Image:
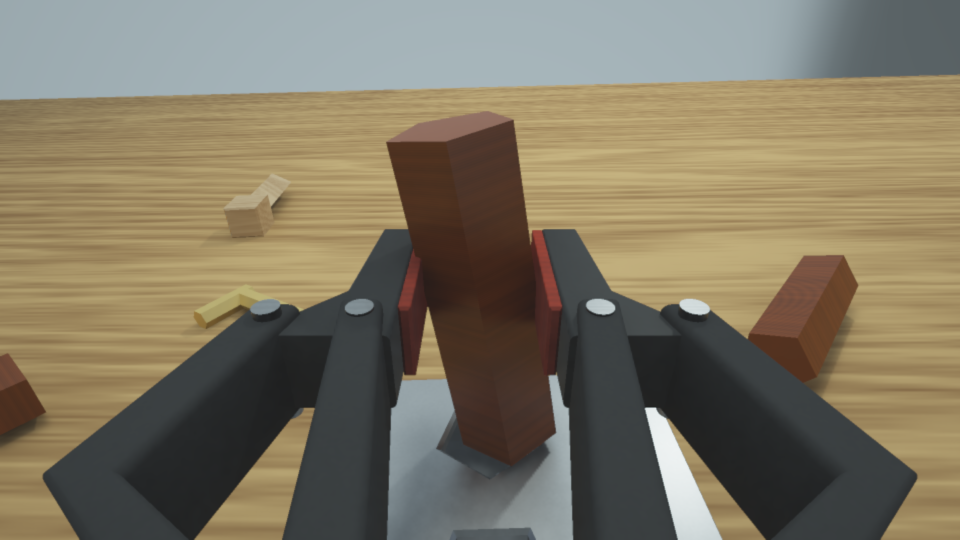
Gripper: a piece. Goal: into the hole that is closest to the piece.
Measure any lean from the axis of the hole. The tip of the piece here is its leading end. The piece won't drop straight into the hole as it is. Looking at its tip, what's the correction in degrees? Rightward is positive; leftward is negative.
-8°

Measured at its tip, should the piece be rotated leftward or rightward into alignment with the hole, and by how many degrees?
Leftward, 8°

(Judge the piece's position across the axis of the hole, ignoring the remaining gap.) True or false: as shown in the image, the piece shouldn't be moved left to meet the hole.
False
